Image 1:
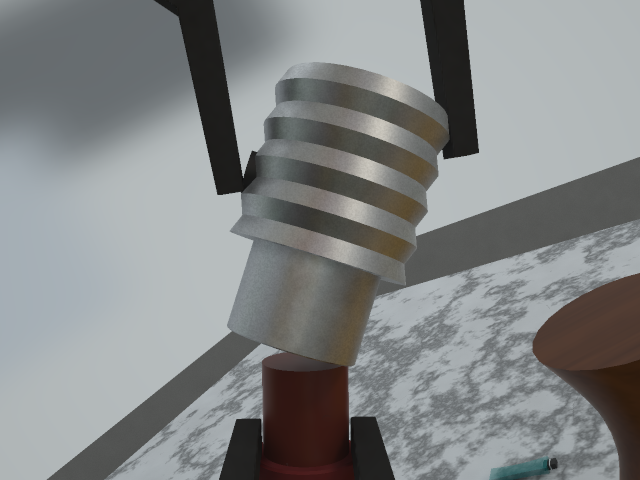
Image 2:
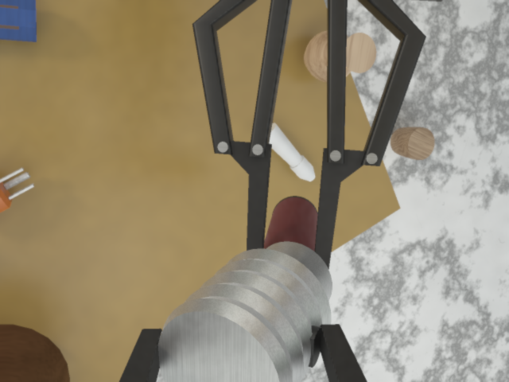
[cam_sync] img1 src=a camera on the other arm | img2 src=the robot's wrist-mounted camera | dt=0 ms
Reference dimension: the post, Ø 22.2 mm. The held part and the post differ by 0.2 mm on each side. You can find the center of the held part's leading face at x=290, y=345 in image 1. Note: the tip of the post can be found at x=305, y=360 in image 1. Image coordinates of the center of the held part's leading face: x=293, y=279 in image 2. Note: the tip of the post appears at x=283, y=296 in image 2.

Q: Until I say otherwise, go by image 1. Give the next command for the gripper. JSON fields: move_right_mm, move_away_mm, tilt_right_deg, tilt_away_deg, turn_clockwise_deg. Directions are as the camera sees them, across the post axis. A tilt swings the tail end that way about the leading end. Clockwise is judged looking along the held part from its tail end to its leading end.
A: {"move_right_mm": 3.5, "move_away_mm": 10.5, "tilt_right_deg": -18, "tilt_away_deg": -6, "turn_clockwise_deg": 0}
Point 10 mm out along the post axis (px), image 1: x=304, y=321
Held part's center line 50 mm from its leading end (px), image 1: x=351, y=148
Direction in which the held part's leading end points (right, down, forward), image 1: [-0.29, 0.95, -0.06]
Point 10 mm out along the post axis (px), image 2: x=282, y=307
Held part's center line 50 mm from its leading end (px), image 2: x=236, y=349
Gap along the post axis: 6.2 mm
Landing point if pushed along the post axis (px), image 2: x=294, y=273
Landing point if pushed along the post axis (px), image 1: x=291, y=371
